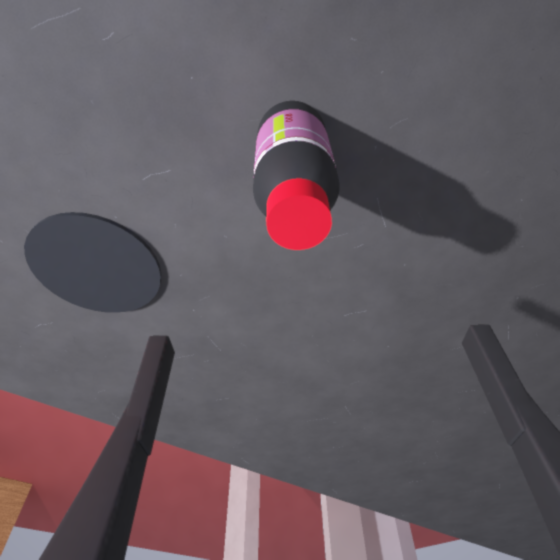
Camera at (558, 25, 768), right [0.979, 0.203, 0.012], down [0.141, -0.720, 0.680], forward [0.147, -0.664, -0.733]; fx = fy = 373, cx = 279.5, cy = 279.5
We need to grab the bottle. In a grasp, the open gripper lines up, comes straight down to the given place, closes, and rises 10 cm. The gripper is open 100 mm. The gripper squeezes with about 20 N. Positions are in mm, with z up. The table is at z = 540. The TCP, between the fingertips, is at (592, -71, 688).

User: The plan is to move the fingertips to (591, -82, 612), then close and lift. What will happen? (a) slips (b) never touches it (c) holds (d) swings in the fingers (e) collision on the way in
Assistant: a

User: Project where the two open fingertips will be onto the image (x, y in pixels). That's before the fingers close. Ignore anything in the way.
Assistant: (198, 235) and (394, 228)

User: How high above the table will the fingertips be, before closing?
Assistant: 72 mm
